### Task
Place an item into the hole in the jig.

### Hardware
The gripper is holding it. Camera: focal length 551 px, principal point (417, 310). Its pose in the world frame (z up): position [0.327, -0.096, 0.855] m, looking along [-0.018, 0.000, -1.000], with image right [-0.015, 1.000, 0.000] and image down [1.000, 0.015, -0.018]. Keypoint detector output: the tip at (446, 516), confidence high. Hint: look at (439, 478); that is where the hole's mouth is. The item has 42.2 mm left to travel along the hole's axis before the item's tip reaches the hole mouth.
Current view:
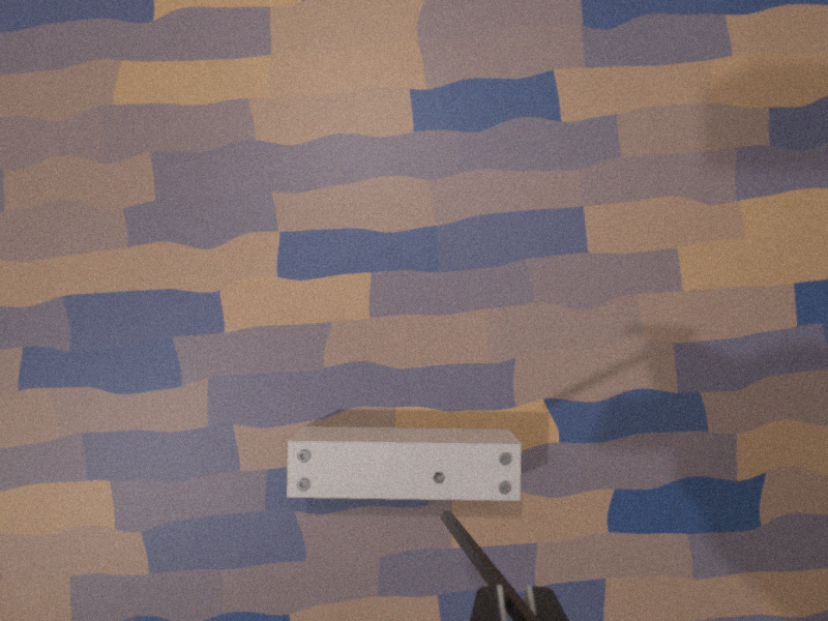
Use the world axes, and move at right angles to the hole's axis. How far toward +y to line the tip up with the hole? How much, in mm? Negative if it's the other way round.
-0.1

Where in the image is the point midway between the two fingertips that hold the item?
(512, 594)

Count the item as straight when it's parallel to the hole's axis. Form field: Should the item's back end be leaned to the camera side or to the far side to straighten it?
The back end should be leaned 5° to the far side.

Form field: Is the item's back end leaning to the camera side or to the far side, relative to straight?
The back end leans 5° to the camera side.

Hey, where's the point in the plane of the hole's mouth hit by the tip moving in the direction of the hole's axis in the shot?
(440, 470)

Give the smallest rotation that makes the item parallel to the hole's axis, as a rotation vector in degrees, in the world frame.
[8, 6, 0]

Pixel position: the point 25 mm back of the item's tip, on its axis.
(469, 546)

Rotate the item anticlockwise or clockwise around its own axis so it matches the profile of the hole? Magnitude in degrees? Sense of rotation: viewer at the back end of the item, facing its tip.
1° clockwise

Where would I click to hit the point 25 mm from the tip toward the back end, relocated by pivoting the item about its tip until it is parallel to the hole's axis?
(453, 560)

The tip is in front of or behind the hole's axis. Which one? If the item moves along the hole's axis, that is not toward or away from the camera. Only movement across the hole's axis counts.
In front

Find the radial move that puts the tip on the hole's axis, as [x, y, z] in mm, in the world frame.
[2.4, -0.1, 0.0]

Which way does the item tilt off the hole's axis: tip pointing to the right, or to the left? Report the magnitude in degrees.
9° left
